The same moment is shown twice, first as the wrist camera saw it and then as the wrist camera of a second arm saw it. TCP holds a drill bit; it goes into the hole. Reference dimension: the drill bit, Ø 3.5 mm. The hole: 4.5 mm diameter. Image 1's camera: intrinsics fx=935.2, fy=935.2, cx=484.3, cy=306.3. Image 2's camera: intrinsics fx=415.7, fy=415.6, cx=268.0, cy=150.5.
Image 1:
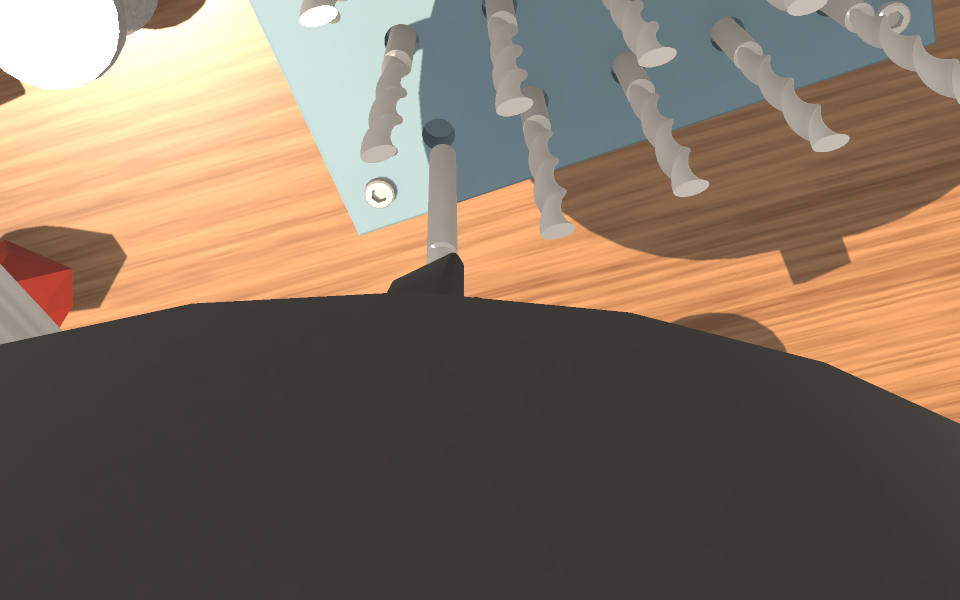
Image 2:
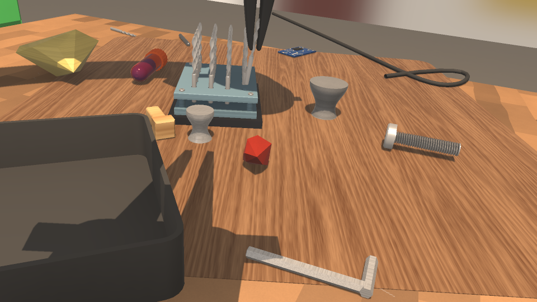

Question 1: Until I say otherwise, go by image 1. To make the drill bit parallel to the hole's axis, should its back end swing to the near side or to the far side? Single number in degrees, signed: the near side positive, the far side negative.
7
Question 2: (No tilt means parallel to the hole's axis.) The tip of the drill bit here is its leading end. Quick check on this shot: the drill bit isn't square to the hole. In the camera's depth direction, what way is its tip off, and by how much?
Toward the camera, 7°
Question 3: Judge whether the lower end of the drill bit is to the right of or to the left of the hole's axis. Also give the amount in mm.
right, 0.7 mm
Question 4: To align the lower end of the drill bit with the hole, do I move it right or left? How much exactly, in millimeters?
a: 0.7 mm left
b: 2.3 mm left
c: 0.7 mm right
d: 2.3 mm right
a
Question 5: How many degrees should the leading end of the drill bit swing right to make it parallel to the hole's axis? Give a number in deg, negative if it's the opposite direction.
1
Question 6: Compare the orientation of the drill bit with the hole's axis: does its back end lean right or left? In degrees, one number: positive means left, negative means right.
-1
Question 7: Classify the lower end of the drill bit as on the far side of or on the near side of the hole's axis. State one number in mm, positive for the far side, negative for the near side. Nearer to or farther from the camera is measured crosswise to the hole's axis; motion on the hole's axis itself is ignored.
1.1
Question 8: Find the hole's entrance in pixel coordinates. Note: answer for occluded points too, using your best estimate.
(438, 134)
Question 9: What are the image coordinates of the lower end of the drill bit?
(442, 154)
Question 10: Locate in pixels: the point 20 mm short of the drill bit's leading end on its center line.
(442, 239)
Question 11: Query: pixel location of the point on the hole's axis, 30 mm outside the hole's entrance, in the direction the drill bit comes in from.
(432, 232)
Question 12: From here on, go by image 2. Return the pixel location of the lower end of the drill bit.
(246, 84)
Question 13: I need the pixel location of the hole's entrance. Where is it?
(244, 89)
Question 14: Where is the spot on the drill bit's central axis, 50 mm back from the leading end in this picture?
(258, 21)
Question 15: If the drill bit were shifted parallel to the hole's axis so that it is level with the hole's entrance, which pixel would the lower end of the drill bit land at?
(245, 89)
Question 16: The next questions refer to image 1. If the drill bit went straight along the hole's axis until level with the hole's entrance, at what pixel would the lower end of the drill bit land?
(443, 142)
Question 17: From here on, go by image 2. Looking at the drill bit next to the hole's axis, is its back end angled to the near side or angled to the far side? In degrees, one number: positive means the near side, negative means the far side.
2
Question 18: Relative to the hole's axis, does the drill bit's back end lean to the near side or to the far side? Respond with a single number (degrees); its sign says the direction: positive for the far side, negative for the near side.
-2
